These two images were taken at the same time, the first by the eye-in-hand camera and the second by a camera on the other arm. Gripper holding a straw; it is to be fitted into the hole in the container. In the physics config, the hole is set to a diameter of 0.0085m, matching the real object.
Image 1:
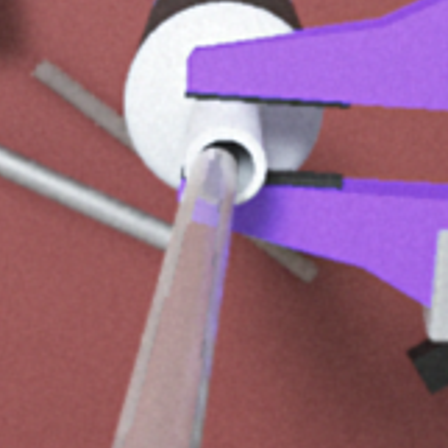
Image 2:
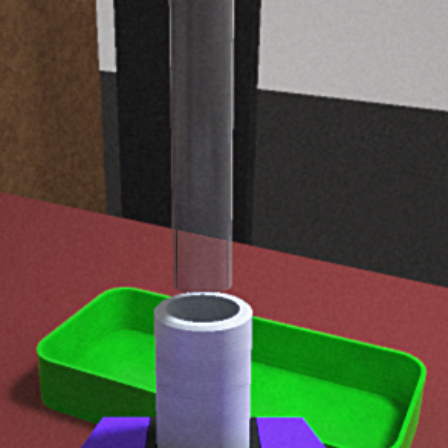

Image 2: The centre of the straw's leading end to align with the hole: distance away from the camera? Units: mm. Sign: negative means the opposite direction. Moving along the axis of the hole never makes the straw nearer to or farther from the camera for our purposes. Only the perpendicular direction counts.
-1.5
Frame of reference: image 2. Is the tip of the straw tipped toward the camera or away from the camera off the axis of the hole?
Toward
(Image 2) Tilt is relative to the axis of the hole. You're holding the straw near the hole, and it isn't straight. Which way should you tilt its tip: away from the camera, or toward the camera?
away
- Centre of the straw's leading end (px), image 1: [214, 172]
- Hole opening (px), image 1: [225, 168]
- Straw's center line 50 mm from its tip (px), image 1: [186, 305]
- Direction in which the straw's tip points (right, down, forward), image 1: [0.10, -0.26, 0.96]
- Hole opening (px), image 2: [203, 308]
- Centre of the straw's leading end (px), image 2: [202, 284]
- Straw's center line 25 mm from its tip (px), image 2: [201, 59]
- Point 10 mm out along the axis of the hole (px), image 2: [203, 222]
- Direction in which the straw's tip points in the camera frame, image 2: [0.00, 0.97, 0.25]
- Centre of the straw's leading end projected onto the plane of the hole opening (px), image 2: [202, 303]
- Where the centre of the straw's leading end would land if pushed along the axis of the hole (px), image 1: [214, 168]
